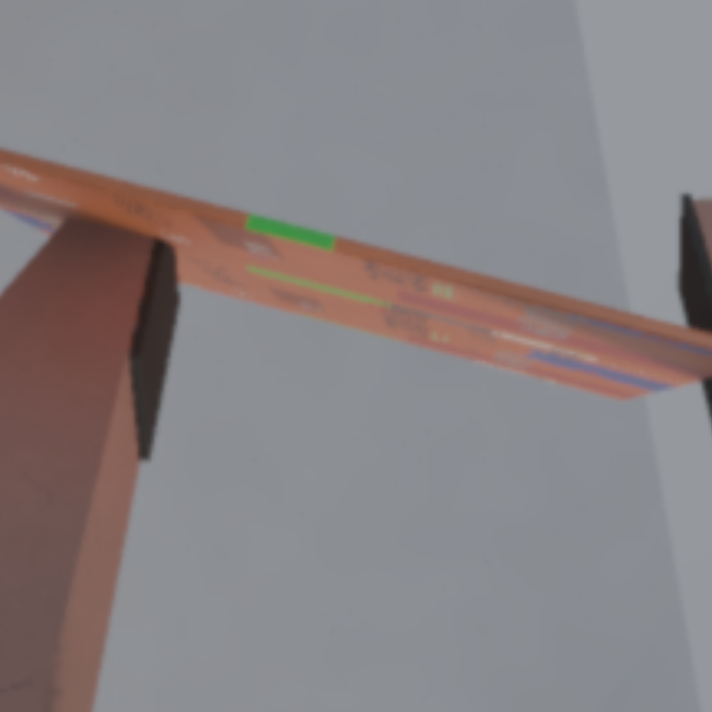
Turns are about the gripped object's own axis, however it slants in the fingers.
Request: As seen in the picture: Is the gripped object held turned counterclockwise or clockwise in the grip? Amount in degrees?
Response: Clockwise, 16 degrees
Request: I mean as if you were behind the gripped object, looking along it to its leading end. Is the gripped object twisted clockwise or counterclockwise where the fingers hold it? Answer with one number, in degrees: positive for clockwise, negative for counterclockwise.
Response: 16
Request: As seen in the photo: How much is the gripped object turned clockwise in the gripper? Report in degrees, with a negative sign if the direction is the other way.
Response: 16
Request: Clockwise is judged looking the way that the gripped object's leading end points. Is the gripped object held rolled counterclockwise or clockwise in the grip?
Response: Clockwise
